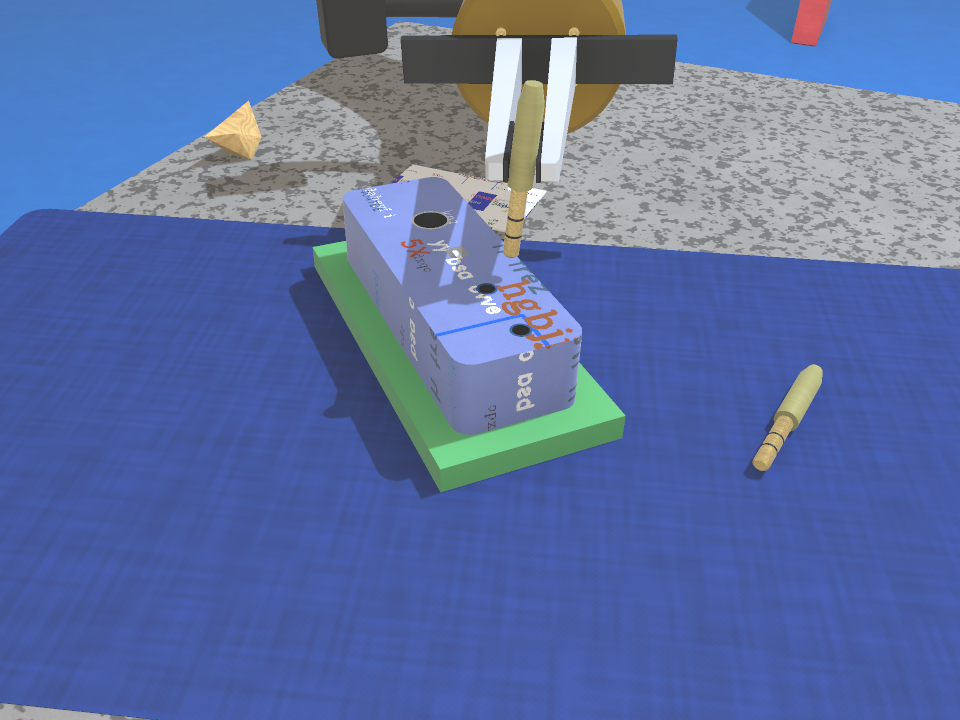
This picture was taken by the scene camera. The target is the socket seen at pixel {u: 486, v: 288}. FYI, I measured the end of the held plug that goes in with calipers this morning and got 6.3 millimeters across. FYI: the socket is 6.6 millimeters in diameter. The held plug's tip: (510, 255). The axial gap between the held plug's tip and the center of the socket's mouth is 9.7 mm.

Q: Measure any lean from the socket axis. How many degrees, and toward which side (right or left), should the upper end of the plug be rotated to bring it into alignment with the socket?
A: 5° to the left

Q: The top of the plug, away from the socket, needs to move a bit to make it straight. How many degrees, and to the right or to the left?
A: 5° to the left

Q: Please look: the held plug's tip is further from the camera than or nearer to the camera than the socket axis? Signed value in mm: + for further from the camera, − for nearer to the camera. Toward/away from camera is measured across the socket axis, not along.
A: 10.0

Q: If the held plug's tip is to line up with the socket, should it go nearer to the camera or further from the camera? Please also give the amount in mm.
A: 10.0 mm nearer
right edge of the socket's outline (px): (495, 289)
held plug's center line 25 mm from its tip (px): (518, 197)
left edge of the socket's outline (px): (478, 288)
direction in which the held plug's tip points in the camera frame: [-0.10, 0.79, 0.60]
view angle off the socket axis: 58 degrees
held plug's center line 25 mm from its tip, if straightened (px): (513, 197)
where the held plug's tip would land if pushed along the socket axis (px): (509, 276)
